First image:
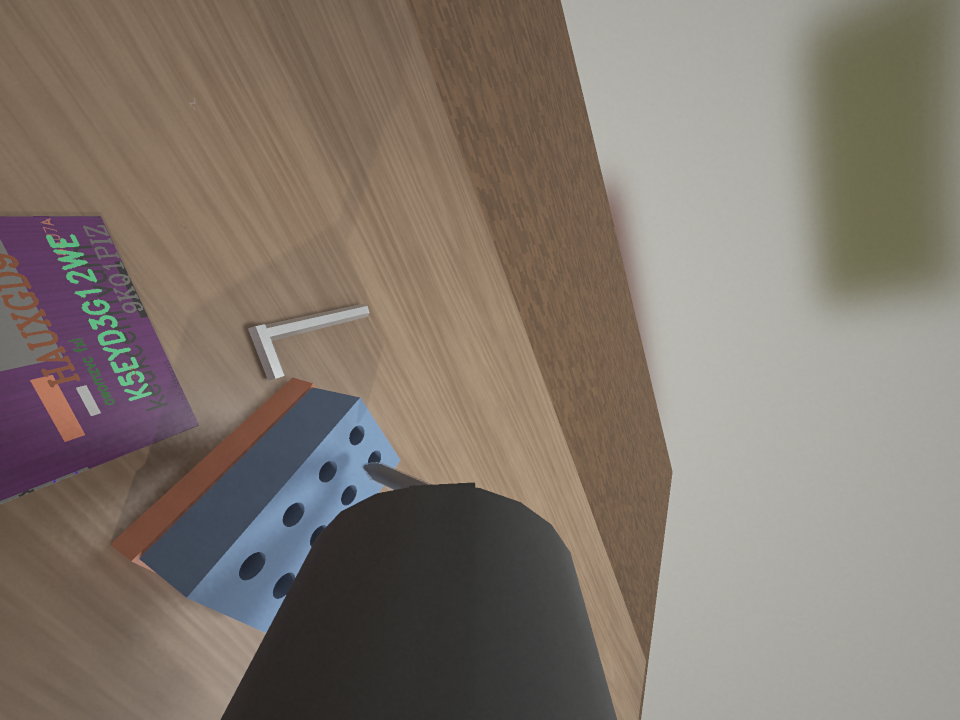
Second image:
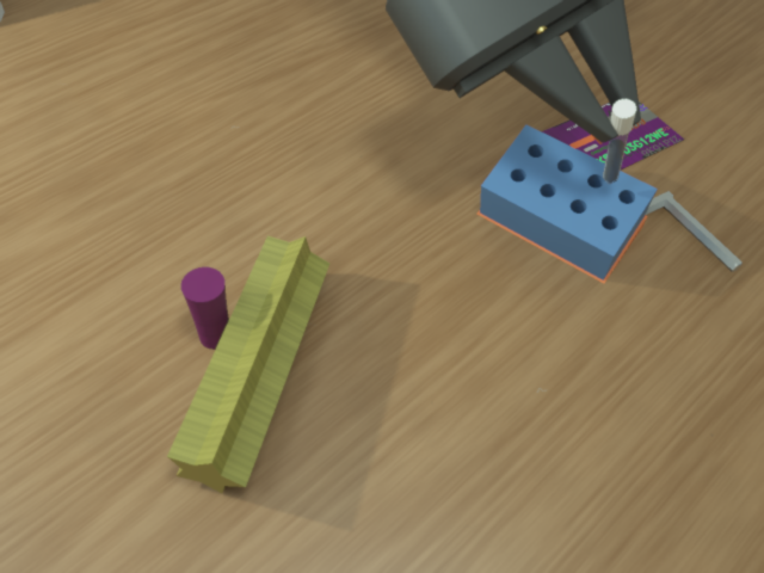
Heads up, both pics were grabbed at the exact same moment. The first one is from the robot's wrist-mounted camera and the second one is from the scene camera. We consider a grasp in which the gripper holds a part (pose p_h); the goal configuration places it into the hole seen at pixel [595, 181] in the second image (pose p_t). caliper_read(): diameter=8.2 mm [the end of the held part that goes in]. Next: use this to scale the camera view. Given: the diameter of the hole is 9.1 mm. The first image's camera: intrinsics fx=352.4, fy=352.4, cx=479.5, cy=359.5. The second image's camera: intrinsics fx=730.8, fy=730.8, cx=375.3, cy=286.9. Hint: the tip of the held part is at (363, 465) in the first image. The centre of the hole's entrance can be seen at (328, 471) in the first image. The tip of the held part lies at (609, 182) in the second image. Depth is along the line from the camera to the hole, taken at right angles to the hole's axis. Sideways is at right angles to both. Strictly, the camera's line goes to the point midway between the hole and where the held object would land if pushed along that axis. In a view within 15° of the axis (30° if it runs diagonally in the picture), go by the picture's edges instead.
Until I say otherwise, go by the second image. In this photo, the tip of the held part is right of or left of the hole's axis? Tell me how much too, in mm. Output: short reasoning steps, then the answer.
Tip at (609, 182), hole at (595, 181)
Gap along the axis ≈ 10.9 mm
Pushed straight in, it lands at (606, 192)
Its miss has a component of 13.7 px right
Scale that way ≈ 1.82 px/mm
Offset = 13.7 / 1.82 = 7.5 mm
Final answer: Right, 7.5 mm
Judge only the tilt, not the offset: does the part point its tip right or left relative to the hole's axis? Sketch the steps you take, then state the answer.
Tip at (609, 182)
50 mm back along its center line: (619, 133)
If it were straight, that would be at (628, 129)
The difference has a component of 7.0 px left
At about 2.12 px/mm, that's 7.0 / 2.12 = 3.3 mm
Its tail end leans asin(3.3 / 50) = 4° that way, so its tip points right
Final answer: Right
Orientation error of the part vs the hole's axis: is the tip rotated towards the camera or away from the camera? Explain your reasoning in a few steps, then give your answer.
Tip at (609, 182)
50 mm back along its center line: (619, 133)
If it were straight, that would be at (628, 129)
The difference has a component of 6.0 px towards the camera
At about 1.72 px/mm, that's 6.0 / 1.72 = 3.5 mm
Its tail end leans asin(3.5 / 50) = 4° that way, so its tip points away from the camera
Final answer: Away
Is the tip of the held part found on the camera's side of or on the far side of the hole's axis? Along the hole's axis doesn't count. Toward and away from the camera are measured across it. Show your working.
The second image: tip at (609, 182), hole at (595, 181)
The first image: tip at (363, 465), hole at (328, 471)
Let g be the gap along the axis, d the offset away from the second image's camera, and s the offset to the right in the second image
s ≈ 7.5 mm
In the second image it looks 1.0 mm out along the axis: 0.54 g + 0.84 d - 0.01 s = 1.0
In the first image it looks 12.1 mm out along the axis: 0.71 g - 0.7 d + 0.06 s = 12.1
Solving: g = 10.8 mm, d = -5.7 mm
Final answer: Camera's side
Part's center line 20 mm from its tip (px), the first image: (399, 481)
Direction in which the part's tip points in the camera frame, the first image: [-0.88, -0.20, 0.43]
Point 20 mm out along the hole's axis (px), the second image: (601, 161)
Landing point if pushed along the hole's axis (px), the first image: (345, 459)
